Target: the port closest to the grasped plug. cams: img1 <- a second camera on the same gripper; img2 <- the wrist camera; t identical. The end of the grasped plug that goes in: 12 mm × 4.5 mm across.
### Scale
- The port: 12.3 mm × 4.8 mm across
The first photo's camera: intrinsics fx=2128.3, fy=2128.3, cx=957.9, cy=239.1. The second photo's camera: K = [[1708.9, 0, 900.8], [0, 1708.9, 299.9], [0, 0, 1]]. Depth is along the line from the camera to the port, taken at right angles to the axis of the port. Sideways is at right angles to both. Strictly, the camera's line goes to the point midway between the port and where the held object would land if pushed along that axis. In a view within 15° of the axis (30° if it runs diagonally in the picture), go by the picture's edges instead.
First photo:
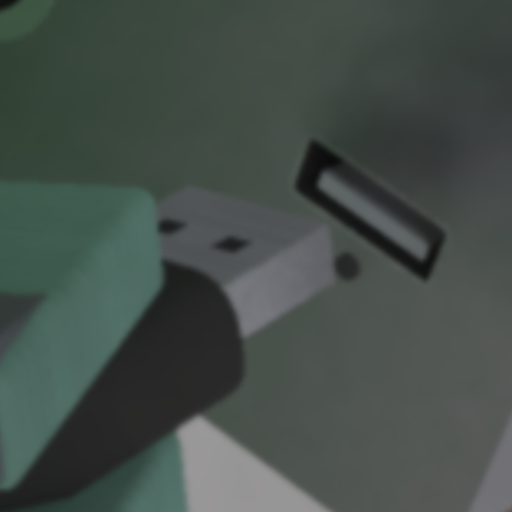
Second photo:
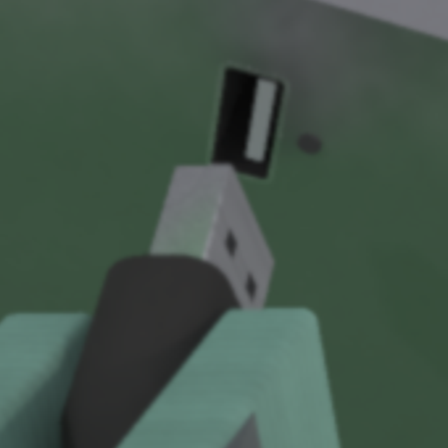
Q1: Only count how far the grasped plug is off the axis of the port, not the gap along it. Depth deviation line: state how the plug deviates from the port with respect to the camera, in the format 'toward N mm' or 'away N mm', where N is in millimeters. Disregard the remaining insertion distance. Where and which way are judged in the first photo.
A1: away 2.1 mm
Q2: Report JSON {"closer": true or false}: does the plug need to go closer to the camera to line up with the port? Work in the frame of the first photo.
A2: {"closer": true}
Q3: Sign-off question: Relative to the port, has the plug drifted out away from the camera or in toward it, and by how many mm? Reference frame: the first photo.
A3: Out away from the camera, 2.1 mm
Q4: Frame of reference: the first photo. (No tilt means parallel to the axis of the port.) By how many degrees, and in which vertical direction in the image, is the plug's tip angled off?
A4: 2° up
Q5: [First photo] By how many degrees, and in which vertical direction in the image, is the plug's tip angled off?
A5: 2° up
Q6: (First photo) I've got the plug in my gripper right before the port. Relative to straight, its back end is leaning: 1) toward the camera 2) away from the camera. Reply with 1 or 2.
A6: 2
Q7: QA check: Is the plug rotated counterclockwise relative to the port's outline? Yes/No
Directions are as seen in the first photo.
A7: Yes
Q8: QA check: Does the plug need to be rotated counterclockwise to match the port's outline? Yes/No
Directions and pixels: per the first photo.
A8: No
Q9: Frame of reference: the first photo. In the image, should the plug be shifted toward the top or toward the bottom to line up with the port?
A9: Toward the bottom
